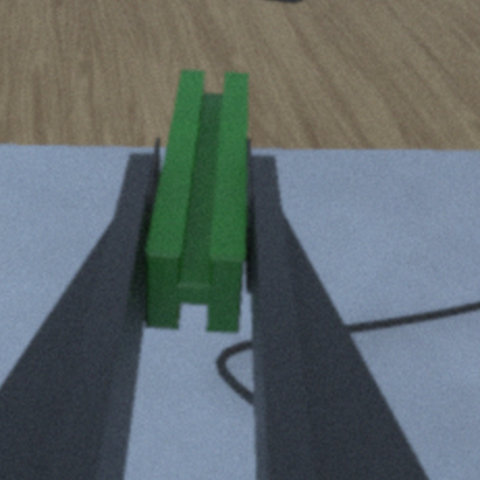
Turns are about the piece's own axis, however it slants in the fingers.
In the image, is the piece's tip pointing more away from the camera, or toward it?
away
